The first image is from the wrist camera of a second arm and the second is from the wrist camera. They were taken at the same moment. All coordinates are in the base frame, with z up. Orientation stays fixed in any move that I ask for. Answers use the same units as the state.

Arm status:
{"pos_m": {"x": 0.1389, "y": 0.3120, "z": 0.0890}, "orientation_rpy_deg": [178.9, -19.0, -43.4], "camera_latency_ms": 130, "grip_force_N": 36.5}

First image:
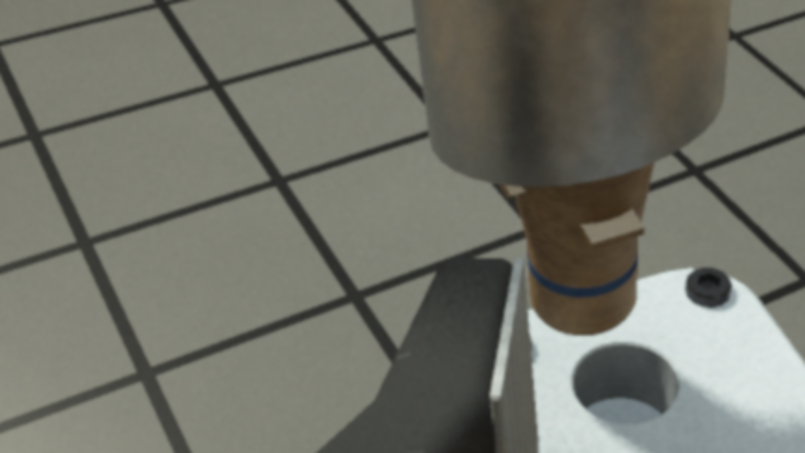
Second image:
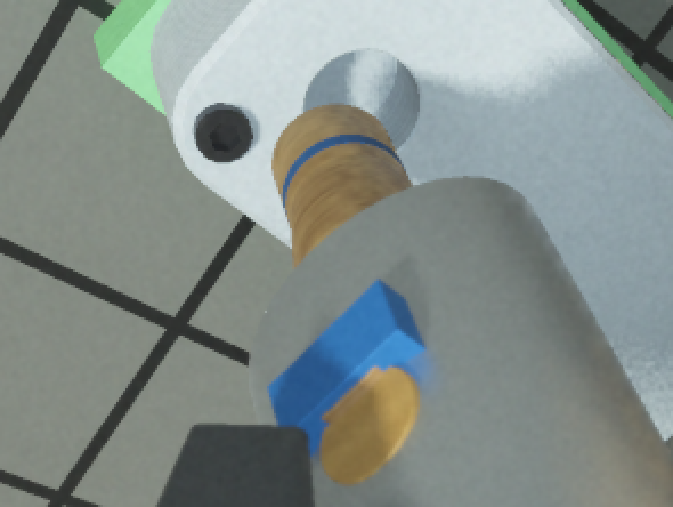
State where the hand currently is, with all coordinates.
{"x": 0.1389, "y": 0.3120, "z": 0.0890}
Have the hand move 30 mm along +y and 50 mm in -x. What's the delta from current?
{"x": -0.0500, "y": 0.0300, "z": 0.0000}
